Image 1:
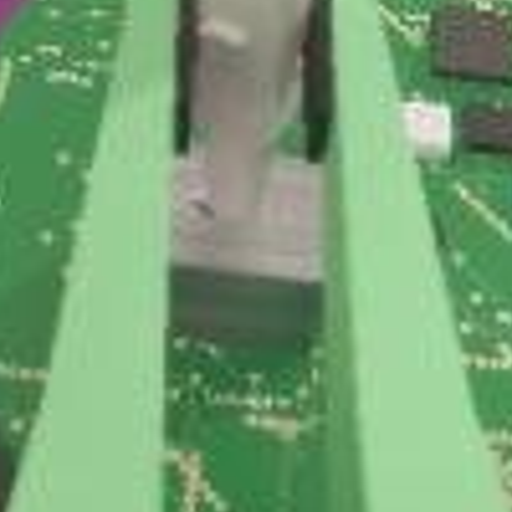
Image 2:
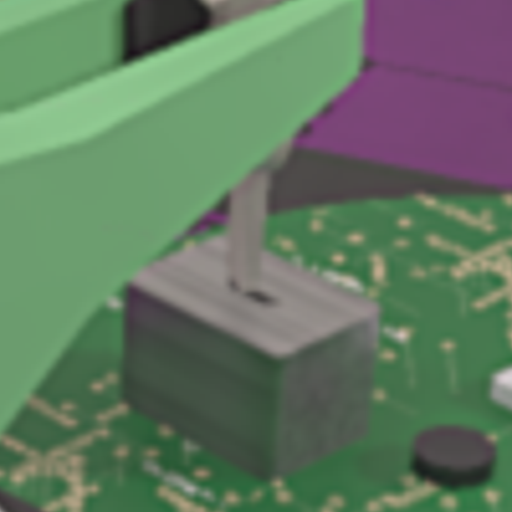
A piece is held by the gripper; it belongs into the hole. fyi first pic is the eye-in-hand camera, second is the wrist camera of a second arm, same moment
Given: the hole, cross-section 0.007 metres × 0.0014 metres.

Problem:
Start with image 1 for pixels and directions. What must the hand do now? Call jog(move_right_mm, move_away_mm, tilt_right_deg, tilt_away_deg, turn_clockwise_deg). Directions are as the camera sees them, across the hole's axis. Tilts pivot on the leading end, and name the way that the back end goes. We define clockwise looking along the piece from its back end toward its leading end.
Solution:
jog(0.0, 1.7, 0, -1, -23)

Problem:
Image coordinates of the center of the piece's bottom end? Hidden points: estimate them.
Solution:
x=226, y=213

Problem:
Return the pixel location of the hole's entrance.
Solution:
x=227, y=208

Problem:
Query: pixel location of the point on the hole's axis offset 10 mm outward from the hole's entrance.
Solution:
x=236, y=141

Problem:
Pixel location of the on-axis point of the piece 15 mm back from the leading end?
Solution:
x=239, y=104

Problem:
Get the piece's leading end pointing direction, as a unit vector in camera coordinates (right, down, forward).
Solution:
[-0.09, 0.70, 0.71]

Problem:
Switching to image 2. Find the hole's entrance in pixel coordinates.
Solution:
x=251, y=292

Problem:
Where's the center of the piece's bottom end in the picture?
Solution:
x=239, y=282

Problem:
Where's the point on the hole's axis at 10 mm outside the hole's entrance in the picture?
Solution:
x=258, y=191

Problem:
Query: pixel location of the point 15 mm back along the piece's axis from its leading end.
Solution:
x=251, y=126

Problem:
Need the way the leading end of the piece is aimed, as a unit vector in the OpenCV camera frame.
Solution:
[0.01, 0.83, 0.56]

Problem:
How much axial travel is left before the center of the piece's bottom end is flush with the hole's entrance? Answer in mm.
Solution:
2 mm

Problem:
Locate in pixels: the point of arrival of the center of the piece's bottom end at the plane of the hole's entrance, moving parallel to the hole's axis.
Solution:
x=237, y=298

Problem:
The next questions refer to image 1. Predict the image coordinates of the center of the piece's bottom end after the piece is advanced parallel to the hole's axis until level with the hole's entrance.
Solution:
x=225, y=223
